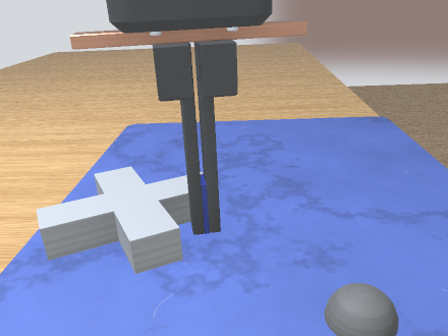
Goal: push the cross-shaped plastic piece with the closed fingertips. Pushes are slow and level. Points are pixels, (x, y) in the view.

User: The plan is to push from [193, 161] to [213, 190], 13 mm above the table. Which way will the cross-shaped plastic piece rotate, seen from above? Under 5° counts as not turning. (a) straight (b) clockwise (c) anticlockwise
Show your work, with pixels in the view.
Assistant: In the view, it goes mostly down.
The center of mass is at [132, 211].
The push's line passes right of the center of mass.
Pushing down, right of the center of mass, turns it clockwise.
Answer: b
